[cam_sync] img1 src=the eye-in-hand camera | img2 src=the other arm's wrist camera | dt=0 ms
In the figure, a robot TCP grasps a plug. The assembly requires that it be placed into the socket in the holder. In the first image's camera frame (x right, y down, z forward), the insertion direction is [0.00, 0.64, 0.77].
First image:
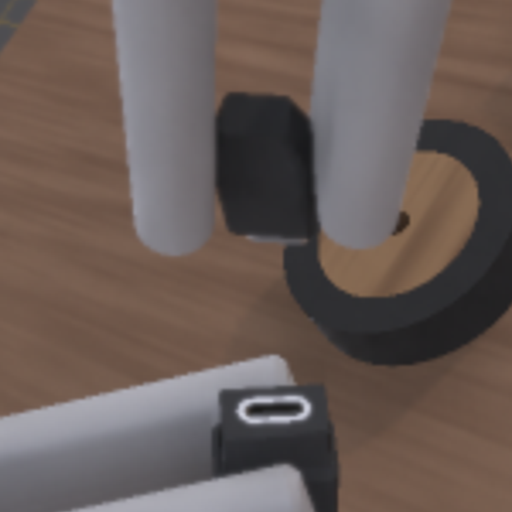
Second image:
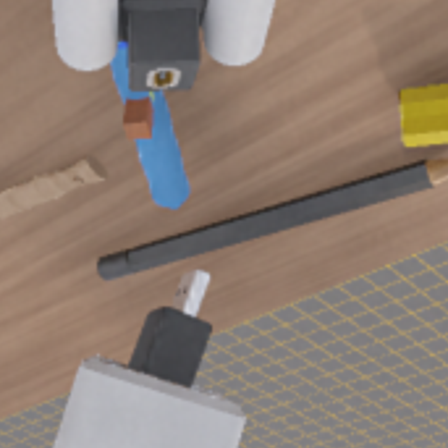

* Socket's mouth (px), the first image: (274, 409)
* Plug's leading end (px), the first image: (278, 235)
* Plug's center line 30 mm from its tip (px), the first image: (255, 115)
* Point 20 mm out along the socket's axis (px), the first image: (273, 308)
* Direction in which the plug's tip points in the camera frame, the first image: [0.08, 0.27, 0.96]
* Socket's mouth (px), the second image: (163, 78)
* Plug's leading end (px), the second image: (197, 274)
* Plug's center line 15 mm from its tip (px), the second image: (161, 368)
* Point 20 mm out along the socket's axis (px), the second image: (169, 210)
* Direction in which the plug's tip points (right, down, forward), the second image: [0.35, -0.91, 0.23]
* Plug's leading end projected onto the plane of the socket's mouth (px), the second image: (186, 79)
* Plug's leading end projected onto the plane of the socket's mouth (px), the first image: (279, 391)

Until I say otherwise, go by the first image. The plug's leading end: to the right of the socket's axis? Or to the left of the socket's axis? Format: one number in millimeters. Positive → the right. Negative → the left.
0.7

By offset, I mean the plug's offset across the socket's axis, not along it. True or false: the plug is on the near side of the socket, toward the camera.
False

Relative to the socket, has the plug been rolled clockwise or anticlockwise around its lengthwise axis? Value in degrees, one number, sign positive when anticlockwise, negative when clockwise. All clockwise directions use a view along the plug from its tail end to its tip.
-12.1

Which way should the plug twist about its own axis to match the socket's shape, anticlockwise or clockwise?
Anticlockwise

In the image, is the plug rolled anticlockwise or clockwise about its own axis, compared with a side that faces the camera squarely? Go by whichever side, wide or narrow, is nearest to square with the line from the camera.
Clockwise

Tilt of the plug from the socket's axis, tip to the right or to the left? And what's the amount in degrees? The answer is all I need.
Right, 4.8°

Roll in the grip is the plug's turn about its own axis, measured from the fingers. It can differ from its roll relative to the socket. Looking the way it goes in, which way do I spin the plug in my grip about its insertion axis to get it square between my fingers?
Counterclockwise

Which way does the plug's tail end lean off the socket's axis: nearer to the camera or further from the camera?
Nearer

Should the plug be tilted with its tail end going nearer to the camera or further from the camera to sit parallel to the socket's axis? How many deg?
Further, 24.1°
